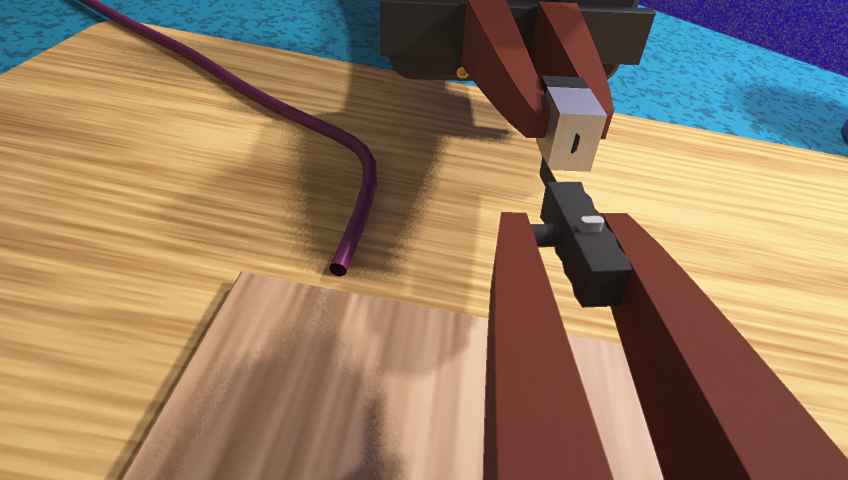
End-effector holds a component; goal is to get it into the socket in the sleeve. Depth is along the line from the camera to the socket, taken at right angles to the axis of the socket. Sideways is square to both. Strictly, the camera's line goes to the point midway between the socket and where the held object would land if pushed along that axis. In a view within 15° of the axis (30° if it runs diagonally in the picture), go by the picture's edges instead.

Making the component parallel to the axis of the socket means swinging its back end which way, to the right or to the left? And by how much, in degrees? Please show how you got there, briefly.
Tip at (542, 165)
30 mm back along its center line: (587, 252)
If it were straight, that would be at (575, 256)
The difference has a component of 13.1 px to the right
At about 6.07 px/mm, that's 13.1 / 6.07 = 2.2 mm
Its back end leans asin(2.2 / 30) = 4° that way, so its tip points to the left
Answer: 4° left
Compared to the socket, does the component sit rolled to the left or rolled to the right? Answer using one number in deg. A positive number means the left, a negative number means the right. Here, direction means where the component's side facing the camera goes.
2
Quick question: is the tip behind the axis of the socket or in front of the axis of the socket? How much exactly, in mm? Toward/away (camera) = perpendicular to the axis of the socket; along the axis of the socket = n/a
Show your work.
Tip at (542, 165), socket at (575, 143)
Gap along the axis ≈ 10.4 mm
Pushed straight in, it lands at (533, 141)
Its miss has a component of 19.1 px toward the viewer
Scale that way ≈ 3.64 px/mm
Offset = 19.1 / 3.64 = 5.2 mm
Answer: 5.2 mm in front
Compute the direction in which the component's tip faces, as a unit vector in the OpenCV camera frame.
[-0.07, -0.61, 0.79]
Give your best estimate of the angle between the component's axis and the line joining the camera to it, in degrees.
34
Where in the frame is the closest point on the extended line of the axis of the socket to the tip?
(587, 167)
